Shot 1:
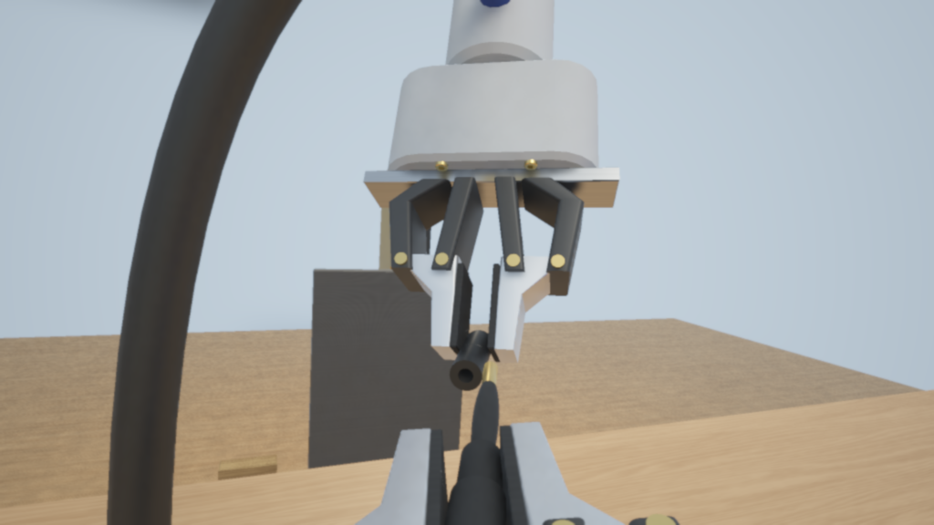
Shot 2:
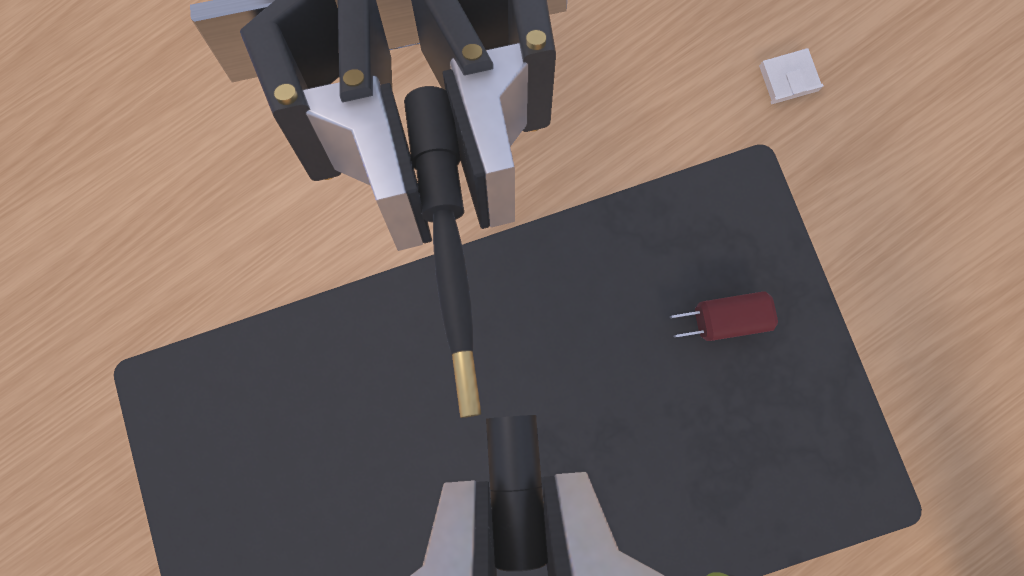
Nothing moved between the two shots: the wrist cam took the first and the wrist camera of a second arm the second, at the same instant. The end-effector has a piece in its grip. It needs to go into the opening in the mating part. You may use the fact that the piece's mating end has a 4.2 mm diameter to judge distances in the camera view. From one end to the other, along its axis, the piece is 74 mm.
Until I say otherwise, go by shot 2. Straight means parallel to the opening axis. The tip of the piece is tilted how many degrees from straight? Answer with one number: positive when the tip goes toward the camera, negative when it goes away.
+2.7°

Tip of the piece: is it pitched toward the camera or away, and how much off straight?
Toward, 2.7°

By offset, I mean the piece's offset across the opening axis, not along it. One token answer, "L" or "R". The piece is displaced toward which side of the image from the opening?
L

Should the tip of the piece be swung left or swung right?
It should be swung left.

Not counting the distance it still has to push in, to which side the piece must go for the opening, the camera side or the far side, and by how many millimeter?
To the far side, 3.3 mm.

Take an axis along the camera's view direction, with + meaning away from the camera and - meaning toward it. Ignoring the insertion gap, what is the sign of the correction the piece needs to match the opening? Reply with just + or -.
+
